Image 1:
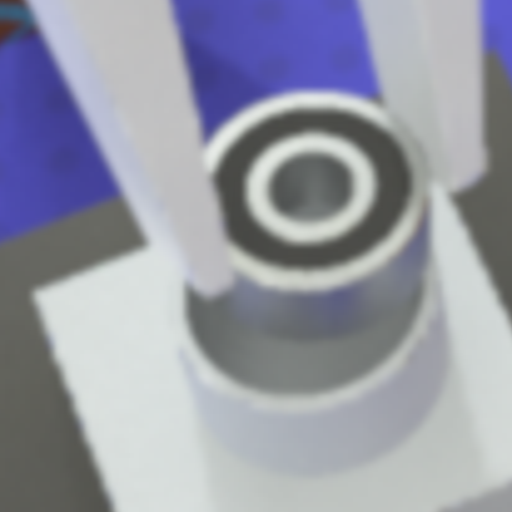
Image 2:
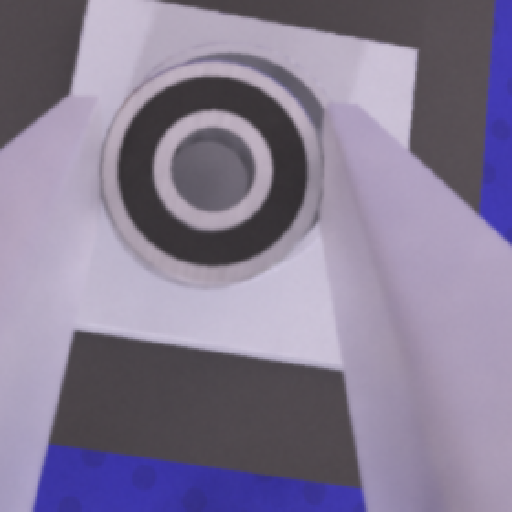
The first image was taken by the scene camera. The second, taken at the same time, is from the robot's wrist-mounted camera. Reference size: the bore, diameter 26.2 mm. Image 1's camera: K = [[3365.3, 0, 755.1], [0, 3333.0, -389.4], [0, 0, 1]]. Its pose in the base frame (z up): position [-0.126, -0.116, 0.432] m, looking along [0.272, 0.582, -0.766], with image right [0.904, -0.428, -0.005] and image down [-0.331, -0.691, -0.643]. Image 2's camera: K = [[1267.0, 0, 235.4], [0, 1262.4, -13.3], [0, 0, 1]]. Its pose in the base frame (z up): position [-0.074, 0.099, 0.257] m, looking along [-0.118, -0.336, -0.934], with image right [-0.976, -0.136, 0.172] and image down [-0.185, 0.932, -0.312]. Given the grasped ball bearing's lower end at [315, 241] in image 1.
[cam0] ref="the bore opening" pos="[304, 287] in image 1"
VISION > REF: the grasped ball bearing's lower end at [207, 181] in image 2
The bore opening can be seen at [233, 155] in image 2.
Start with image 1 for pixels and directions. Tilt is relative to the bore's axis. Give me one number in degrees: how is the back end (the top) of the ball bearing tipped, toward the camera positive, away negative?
-3.5°
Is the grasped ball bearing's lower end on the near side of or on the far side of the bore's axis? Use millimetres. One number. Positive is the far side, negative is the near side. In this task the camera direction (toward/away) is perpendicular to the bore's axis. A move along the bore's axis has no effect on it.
4.5
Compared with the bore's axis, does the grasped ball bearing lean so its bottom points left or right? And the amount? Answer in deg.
left, 4.0°
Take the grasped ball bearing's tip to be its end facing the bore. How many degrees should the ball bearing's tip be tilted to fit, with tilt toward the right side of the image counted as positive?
4.0°
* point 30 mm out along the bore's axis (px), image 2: [284, 99]
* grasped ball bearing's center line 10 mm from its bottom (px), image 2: [212, 169]
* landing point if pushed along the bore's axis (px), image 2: [205, 183]
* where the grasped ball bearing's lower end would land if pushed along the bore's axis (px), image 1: [317, 247]
